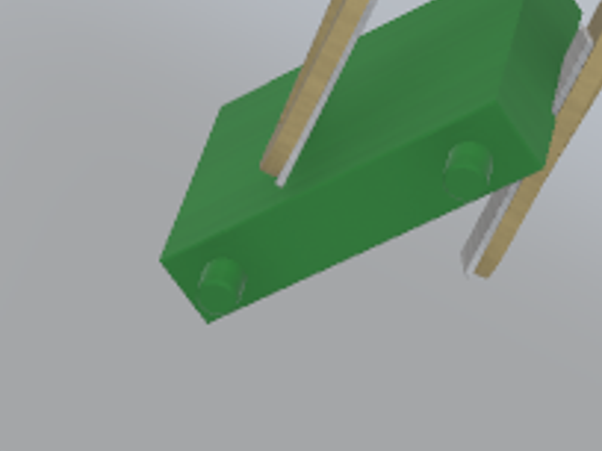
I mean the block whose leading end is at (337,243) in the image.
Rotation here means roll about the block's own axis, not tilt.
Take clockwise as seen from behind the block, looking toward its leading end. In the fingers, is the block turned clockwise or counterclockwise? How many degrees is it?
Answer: counterclockwise, 31.6°
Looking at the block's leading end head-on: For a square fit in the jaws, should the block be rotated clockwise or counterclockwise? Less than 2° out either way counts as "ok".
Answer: counterclockwise
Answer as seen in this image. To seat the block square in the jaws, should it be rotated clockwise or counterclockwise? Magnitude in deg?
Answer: counterclockwise, 31.6°
